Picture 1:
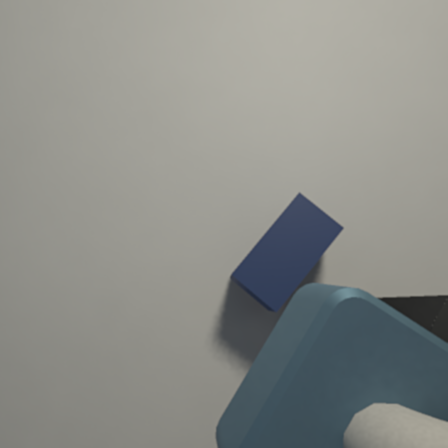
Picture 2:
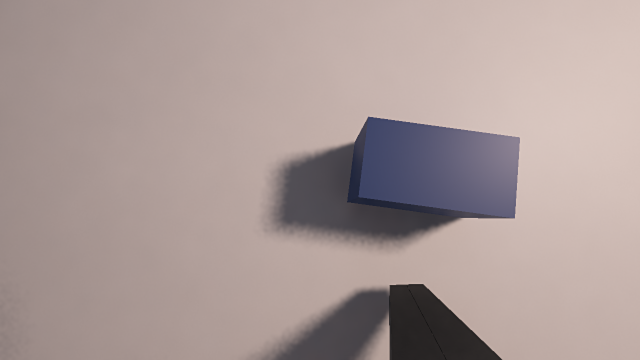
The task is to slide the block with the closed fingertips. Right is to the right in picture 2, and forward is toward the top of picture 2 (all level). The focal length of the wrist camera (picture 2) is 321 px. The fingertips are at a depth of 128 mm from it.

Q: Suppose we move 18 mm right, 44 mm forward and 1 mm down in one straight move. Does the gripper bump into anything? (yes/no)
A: yes

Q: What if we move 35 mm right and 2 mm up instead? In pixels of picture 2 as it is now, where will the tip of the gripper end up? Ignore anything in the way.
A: (495, 292)

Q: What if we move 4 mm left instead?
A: (393, 291)

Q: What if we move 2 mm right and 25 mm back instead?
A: (412, 357)
